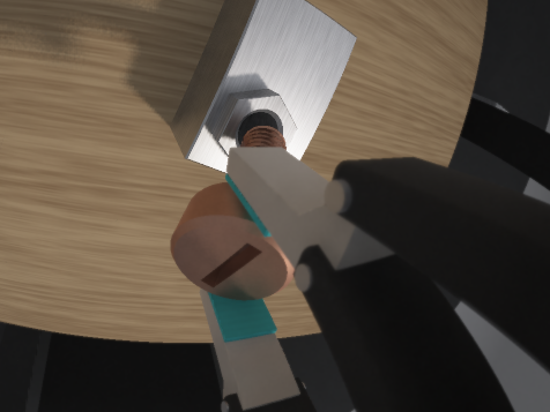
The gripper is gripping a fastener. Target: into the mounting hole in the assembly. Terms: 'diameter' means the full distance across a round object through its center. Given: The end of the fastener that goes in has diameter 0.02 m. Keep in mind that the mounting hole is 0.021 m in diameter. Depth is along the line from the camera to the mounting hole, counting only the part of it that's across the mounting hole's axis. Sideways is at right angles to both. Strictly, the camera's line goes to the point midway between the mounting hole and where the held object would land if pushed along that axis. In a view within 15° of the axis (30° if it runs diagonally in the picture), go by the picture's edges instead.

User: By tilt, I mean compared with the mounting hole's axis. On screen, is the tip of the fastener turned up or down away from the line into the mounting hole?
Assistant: up
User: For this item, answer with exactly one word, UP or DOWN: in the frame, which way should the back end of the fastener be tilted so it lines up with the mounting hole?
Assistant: UP
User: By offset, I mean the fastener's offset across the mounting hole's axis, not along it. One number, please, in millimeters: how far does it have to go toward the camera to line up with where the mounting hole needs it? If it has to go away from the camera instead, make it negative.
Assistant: -3 mm
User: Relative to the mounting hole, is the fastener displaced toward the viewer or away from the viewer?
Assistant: Toward the viewer
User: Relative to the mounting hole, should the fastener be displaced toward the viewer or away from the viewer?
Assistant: Away from the viewer
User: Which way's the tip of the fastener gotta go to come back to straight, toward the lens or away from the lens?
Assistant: Toward
